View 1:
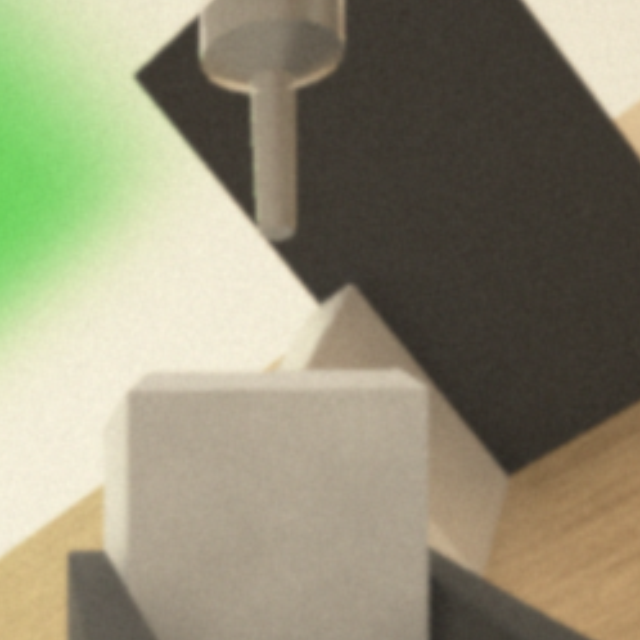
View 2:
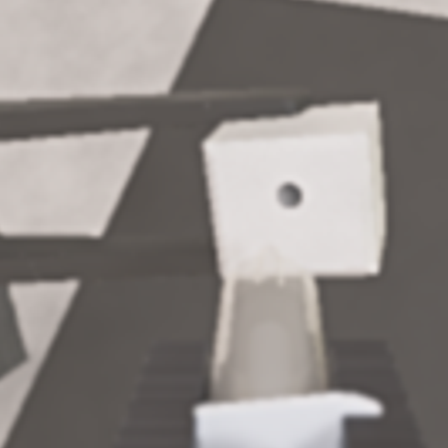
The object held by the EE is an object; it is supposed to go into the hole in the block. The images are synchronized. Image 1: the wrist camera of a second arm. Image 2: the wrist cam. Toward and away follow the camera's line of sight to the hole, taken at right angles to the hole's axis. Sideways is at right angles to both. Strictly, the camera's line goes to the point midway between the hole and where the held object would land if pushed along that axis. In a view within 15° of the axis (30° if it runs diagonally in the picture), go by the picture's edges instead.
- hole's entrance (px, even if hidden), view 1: (217,390)
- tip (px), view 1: (276,233)
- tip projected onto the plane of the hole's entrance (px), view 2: (283,225)
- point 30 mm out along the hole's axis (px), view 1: (216,132)
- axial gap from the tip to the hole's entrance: 17.8 mm
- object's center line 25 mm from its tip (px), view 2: (269,304)
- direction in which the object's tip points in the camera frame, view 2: [0.00, -0.37, 0.93]
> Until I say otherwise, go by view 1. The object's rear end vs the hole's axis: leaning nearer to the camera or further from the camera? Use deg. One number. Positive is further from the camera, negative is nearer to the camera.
+10
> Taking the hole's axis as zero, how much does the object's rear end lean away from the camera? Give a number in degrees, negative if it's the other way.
+10
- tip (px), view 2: (269,253)
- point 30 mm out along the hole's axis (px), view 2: (264,243)
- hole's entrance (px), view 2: (289,195)
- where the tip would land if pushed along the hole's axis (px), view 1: (276,387)
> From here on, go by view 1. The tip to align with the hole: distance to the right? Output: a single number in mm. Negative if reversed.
-6.9
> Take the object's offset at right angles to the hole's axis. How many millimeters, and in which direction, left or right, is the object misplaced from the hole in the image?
6.9 mm, right
